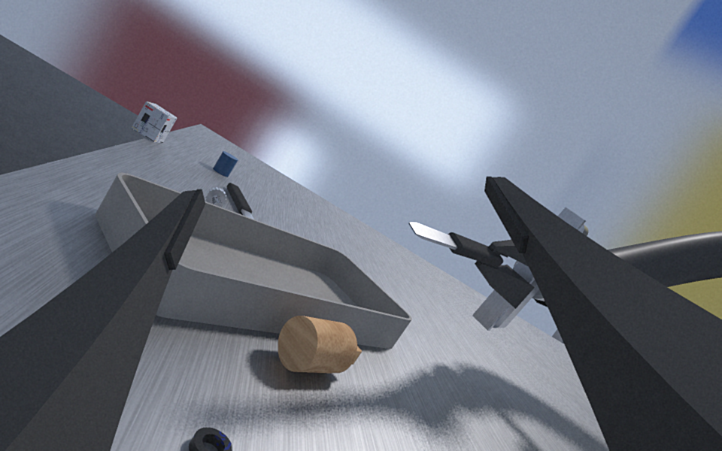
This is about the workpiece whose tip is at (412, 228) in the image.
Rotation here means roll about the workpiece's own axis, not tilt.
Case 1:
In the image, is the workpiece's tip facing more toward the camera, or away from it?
toward

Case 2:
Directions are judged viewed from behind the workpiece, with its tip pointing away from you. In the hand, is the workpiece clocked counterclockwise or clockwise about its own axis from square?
counterclockwise

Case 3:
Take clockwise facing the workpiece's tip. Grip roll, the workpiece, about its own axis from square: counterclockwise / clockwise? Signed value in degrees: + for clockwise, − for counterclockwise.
14

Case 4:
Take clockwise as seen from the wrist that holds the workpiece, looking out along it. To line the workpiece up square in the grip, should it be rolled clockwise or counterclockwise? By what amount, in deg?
clockwise, 14°
